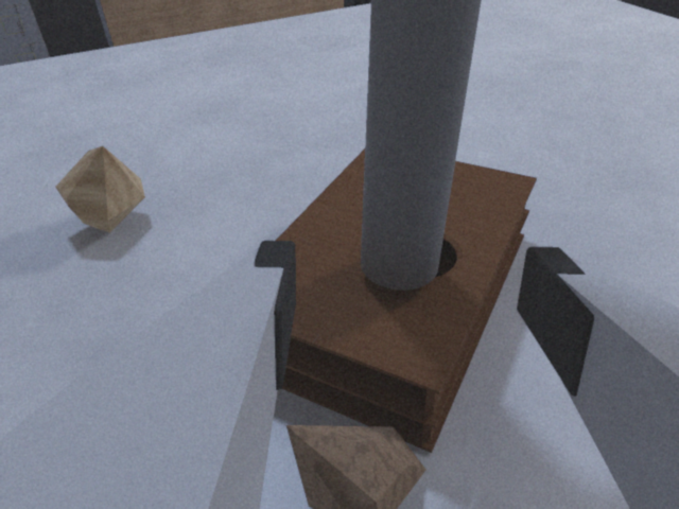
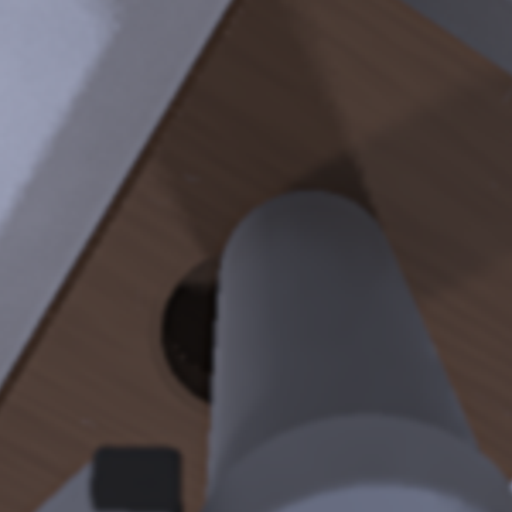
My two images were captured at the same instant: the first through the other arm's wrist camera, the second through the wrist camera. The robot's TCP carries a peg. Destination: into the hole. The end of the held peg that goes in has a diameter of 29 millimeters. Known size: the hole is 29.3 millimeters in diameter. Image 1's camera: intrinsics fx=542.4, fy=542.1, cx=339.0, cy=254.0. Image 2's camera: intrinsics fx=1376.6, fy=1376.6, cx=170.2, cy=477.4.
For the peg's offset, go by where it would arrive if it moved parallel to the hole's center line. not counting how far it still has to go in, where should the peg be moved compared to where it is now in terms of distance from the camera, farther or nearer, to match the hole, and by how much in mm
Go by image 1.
farther, 13.0 mm
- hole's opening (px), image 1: (419, 252)
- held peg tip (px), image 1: (398, 267)
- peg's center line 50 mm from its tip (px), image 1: (410, 148)
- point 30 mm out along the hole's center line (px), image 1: (424, 188)
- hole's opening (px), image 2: (244, 333)
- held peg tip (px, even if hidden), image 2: (306, 274)
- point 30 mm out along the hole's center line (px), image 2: (253, 389)
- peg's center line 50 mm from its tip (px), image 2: (322, 364)
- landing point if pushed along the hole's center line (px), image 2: (305, 270)
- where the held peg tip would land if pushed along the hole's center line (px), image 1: (398, 273)
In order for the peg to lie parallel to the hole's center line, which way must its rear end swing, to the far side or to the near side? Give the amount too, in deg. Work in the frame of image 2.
far side, 0.8°
